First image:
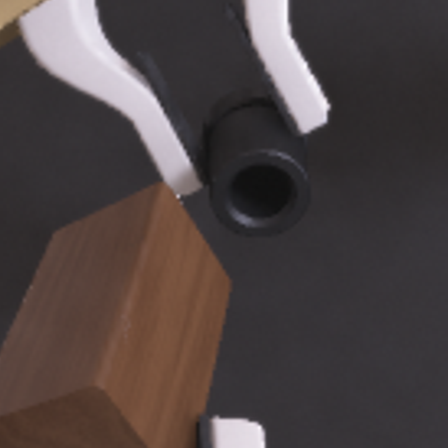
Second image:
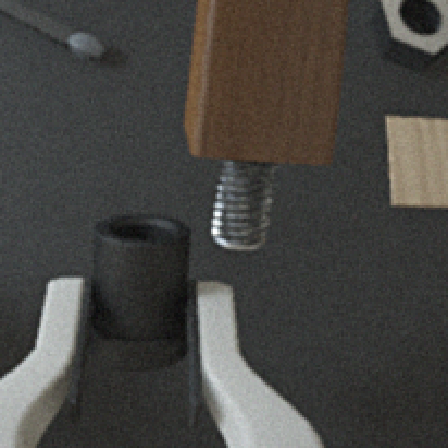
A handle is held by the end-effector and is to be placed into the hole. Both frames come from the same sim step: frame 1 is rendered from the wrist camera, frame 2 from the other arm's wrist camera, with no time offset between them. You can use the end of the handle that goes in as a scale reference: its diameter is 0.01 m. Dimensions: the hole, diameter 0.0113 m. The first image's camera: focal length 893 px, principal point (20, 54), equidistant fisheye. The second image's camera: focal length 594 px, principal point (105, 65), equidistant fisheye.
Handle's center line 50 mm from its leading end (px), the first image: (102, 379)
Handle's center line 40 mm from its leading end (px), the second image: (266, 16)
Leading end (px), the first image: (157, 209)
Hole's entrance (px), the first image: (260, 196)
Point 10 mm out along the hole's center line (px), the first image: (263, 224)
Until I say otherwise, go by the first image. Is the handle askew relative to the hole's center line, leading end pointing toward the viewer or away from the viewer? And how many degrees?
Away, 3 deg
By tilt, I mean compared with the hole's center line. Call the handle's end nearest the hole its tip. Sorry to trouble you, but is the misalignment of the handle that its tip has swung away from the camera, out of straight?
Yes
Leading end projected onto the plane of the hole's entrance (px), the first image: (158, 207)
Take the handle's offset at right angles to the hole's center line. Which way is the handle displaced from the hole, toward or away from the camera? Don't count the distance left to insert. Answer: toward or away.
away
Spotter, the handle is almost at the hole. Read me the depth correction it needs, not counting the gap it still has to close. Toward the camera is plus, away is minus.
+2 mm
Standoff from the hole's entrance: 0.001 m
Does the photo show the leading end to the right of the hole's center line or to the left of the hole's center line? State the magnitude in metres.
Left, 0.019 m
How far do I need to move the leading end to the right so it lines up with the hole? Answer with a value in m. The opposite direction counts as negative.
0.019
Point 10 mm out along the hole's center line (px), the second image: (144, 177)
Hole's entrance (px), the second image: (142, 227)
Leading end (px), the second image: (238, 239)
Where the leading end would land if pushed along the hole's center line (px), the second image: (238, 242)
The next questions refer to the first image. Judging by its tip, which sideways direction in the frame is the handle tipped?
Right
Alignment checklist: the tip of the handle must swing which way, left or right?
left
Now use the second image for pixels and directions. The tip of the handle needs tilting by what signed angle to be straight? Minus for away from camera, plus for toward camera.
+5°
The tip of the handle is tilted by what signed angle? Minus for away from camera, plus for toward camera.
-5°
